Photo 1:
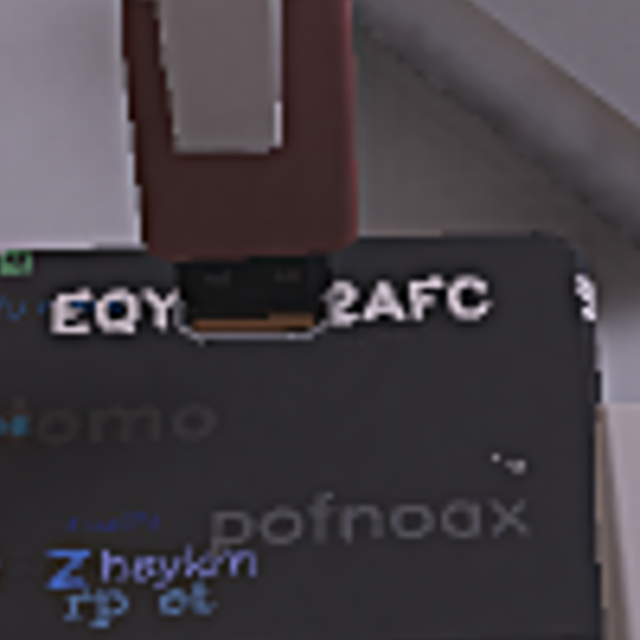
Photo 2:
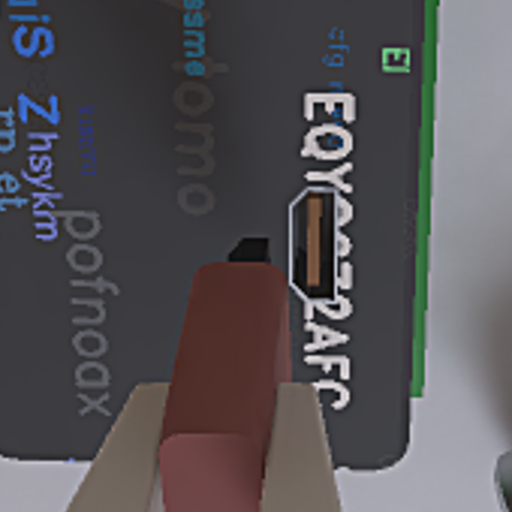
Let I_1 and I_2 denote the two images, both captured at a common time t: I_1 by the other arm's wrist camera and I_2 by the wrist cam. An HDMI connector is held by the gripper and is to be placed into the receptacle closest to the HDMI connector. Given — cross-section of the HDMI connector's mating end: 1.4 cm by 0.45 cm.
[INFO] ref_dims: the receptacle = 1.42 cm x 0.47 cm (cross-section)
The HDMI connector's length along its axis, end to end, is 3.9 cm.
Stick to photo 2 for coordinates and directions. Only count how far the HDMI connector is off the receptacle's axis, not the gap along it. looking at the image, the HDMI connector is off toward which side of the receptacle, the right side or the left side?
the left side

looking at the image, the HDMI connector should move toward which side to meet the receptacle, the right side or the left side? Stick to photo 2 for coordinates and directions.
the right side

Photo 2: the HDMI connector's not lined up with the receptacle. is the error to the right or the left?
to the left

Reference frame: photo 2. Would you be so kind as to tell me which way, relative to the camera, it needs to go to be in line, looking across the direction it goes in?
Toward the camera

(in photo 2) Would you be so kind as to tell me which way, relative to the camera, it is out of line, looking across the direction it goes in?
Away from the camera
